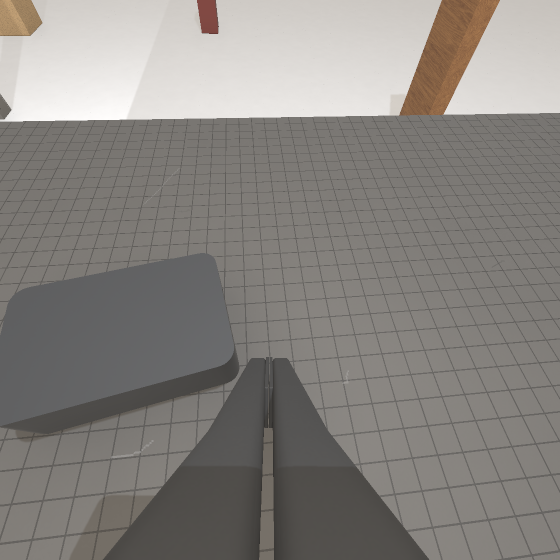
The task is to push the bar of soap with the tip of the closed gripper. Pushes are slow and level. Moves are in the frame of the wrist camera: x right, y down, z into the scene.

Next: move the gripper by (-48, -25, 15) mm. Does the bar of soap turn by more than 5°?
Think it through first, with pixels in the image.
The push goes from (269, 372) to (170, 310).
In the image, it goes mostly left.
The center of mass is at (130, 336).
The push's line passes above the center of mass.
Pushing left, above the center of mass, turns it counterclockwise.
Answer: Yes.
